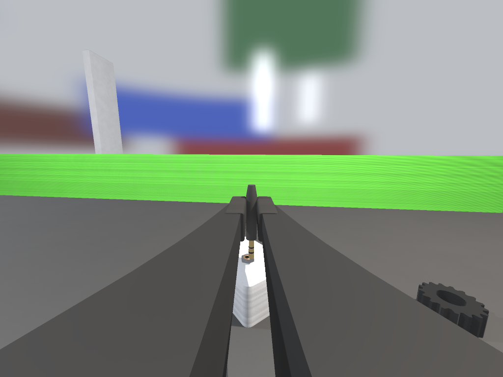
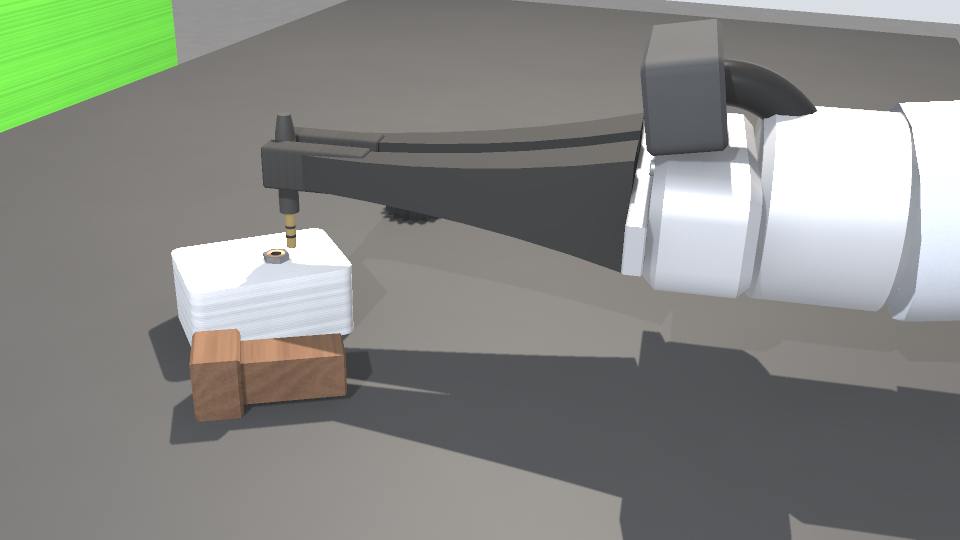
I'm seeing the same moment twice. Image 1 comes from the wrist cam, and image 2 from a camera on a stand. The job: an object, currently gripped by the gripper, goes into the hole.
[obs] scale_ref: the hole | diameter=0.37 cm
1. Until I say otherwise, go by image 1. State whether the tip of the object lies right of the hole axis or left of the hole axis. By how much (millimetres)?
right, 2.4 mm
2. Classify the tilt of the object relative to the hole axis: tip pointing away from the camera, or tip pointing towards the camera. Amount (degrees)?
0 degrees
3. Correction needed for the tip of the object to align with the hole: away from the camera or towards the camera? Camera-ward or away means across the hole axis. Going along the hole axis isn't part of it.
away
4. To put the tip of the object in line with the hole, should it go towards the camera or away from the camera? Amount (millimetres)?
away, 5.1 mm
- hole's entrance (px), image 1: (247, 257)
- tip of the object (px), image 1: (251, 258)
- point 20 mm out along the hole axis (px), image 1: (247, 229)
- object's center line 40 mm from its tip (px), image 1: (251, 199)
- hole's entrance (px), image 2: (276, 253)
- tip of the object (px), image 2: (291, 247)
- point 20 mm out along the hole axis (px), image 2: (272, 201)
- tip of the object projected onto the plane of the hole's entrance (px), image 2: (292, 252)
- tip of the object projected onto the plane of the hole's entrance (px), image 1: (251, 261)
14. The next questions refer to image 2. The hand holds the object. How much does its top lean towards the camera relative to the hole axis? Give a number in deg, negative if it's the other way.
0
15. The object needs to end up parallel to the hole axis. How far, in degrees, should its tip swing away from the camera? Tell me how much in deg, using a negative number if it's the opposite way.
0
